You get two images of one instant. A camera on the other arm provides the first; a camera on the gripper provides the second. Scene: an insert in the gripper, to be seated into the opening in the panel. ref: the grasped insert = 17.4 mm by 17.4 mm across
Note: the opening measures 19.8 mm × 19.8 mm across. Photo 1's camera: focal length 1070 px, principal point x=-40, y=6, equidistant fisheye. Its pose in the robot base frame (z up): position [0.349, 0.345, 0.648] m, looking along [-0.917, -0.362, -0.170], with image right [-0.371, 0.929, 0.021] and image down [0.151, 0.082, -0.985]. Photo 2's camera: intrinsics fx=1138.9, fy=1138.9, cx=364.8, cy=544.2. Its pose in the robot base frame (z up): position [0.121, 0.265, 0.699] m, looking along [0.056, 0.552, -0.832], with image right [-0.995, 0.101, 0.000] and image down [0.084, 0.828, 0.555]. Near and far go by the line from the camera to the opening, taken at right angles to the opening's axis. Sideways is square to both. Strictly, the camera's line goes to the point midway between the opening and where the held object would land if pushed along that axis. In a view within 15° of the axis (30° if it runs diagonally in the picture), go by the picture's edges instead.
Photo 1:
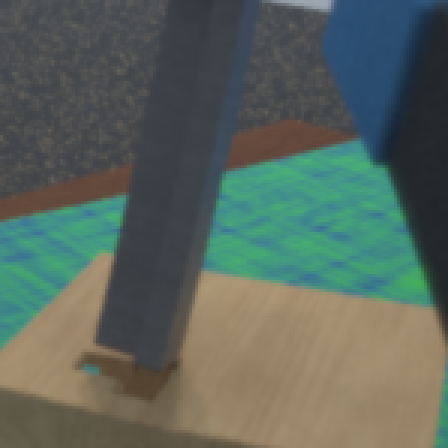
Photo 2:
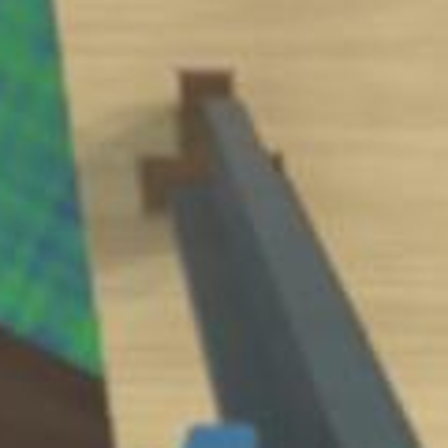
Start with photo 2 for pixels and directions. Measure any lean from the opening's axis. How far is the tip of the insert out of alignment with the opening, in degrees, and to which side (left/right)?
14 degrees, left

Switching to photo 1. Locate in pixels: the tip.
x=133, y=353

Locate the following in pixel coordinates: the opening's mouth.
x=122, y=368

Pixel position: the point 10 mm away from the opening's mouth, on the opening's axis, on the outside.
x=126, y=328

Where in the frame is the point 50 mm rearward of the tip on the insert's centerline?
x=185, y=129

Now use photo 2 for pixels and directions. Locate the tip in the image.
x=226, y=161

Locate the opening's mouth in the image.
x=207, y=148

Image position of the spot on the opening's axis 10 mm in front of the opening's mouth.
x=199, y=168

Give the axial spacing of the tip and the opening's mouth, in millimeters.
3 mm

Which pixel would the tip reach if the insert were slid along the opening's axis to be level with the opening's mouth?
x=228, y=156

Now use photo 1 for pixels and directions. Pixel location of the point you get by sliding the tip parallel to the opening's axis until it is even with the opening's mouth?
x=132, y=364

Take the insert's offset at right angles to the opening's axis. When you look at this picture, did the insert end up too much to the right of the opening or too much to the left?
right
